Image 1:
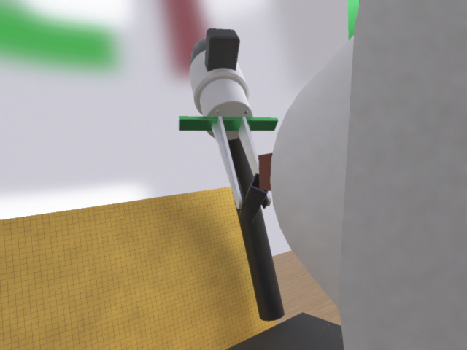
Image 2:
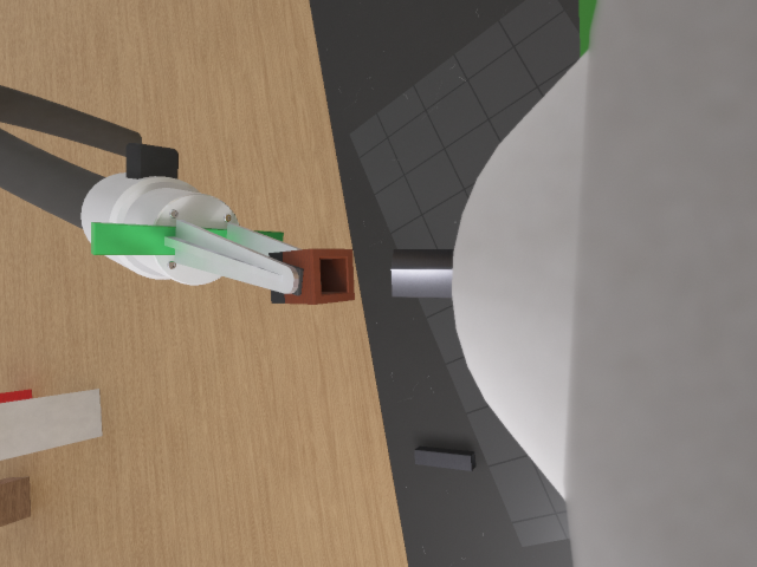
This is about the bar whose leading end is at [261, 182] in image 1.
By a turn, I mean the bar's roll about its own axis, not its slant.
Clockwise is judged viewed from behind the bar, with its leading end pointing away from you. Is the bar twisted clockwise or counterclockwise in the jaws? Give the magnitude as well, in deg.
counterclockwise, 33°
